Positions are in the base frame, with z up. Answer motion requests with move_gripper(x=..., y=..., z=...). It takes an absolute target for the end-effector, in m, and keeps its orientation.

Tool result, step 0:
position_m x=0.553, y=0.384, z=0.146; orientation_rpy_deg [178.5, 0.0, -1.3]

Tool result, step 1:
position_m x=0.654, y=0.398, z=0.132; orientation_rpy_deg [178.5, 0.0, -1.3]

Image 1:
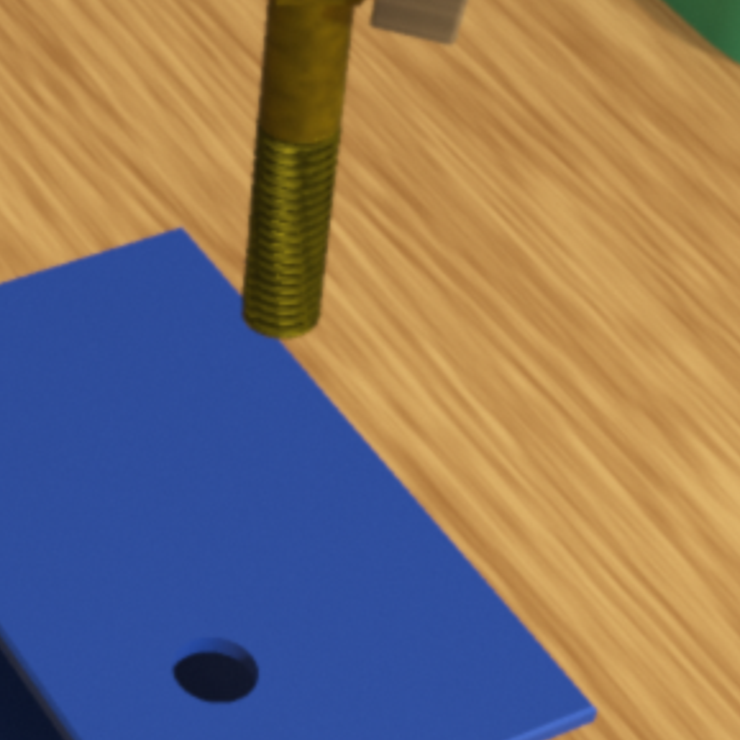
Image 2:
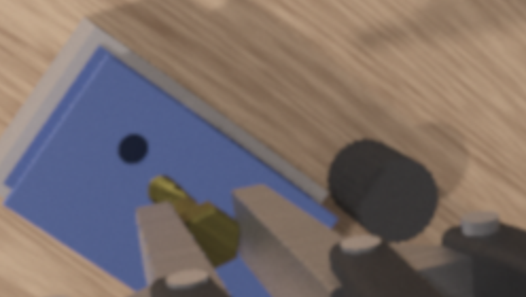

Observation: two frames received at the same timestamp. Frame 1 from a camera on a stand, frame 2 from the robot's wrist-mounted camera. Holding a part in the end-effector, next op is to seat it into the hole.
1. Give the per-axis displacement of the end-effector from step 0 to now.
x=0.101, y=0.014, z=-0.014
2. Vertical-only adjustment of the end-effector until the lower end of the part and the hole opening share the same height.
move_gripper(x=0.654, y=0.398, z=0.092)
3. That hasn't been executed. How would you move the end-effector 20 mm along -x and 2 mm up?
move_gripper(x=0.634, y=0.398, z=0.134)
